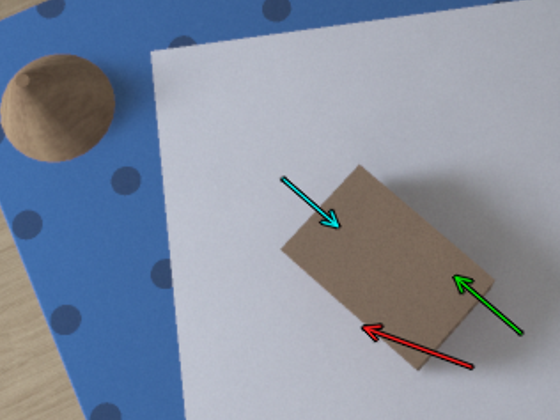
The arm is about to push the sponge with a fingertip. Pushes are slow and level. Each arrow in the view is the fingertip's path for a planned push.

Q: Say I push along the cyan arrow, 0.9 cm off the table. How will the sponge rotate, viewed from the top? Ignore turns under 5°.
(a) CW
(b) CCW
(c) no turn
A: c
